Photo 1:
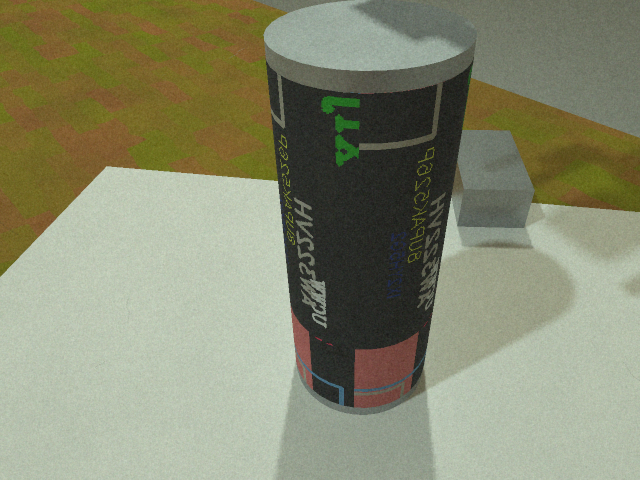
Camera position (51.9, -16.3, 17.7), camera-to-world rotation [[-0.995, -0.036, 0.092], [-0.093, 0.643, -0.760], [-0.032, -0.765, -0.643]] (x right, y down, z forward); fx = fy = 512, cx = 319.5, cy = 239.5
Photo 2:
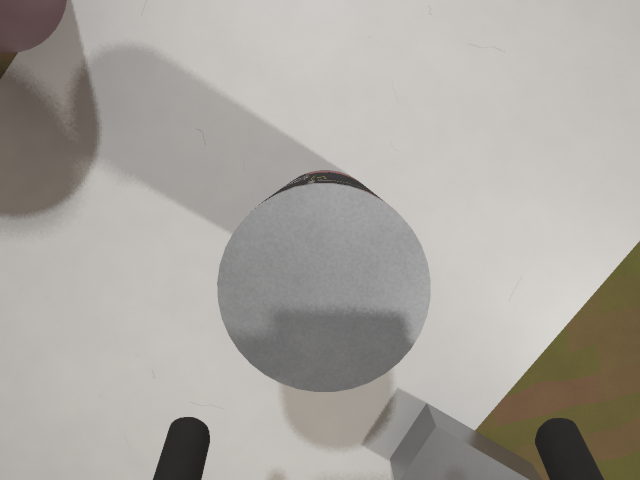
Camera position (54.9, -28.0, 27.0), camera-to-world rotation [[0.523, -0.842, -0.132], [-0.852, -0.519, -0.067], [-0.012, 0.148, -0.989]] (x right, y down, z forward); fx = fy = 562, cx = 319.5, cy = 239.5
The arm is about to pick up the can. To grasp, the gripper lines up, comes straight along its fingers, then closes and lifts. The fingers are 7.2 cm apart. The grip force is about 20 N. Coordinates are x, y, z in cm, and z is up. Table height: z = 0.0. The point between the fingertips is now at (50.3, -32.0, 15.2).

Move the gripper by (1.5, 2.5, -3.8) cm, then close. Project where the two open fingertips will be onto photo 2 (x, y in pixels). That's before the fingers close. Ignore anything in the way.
(189, 279) and (442, 279)

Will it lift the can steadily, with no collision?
Yes.
